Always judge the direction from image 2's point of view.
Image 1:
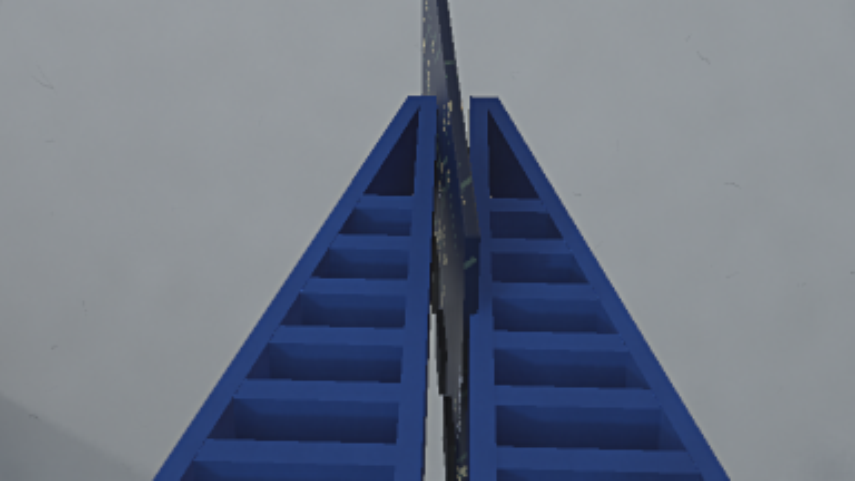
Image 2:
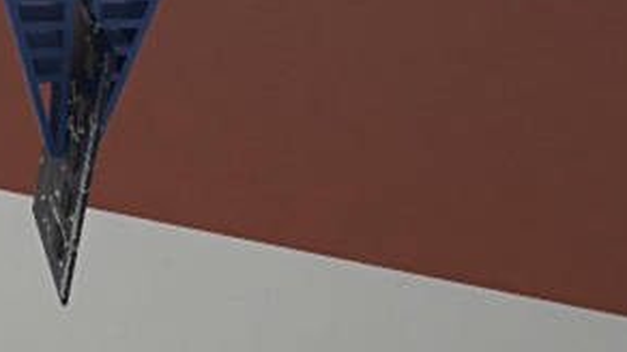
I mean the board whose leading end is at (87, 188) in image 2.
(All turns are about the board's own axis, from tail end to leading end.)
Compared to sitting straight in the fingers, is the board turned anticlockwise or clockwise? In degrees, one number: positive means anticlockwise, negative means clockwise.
-5
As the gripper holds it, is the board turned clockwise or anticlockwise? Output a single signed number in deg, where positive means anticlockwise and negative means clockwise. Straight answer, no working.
-5
